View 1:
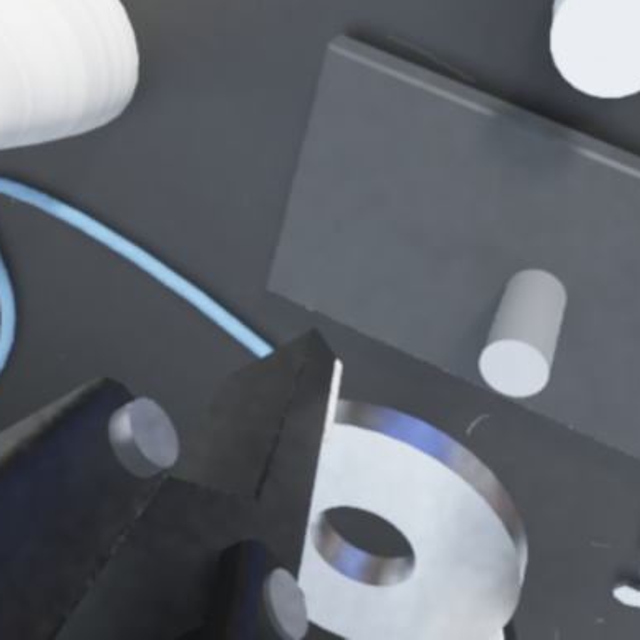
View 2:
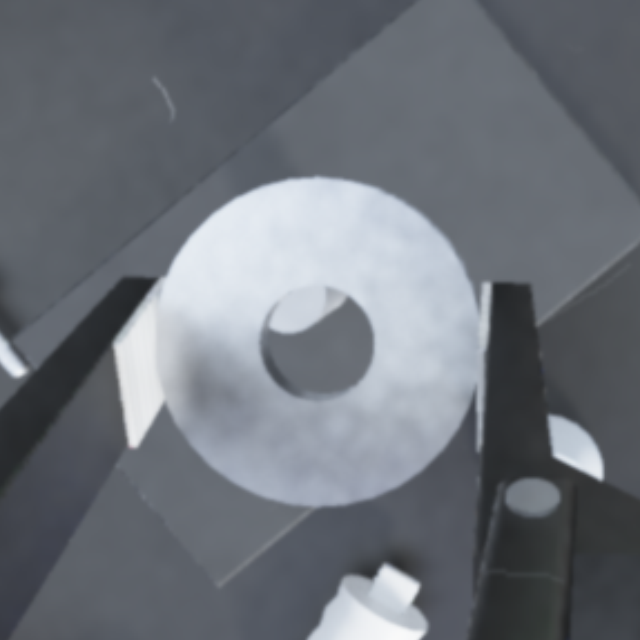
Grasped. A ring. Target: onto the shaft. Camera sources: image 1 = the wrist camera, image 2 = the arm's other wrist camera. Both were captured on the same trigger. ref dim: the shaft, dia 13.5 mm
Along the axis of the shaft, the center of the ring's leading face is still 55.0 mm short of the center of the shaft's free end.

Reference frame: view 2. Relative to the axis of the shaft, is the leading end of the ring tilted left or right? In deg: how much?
0 degrees
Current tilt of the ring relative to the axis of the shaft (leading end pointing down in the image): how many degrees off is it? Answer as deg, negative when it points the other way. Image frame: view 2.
0
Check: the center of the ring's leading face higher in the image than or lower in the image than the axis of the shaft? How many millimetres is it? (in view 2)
higher, 0.7 mm
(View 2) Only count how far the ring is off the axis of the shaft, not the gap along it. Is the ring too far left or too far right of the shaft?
right
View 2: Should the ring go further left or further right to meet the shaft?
left
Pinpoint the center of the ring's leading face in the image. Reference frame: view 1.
(373,519)
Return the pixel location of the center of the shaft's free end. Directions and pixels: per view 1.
(513,368)
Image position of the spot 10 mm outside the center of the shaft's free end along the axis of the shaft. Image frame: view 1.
(504,401)
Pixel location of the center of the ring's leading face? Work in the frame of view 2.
(324,337)
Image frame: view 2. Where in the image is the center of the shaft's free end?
(288,295)
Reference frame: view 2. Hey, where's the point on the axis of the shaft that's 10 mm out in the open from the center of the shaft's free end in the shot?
(275,301)
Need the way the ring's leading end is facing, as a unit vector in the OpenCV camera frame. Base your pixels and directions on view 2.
[0.02, -0.03, 1.00]
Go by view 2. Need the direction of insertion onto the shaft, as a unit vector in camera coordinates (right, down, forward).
[0.02, -0.03, 1.00]
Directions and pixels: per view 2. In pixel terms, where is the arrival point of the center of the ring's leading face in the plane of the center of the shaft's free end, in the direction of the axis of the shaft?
(382,291)
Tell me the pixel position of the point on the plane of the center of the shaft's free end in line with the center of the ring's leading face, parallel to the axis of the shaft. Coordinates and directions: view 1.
(467,301)
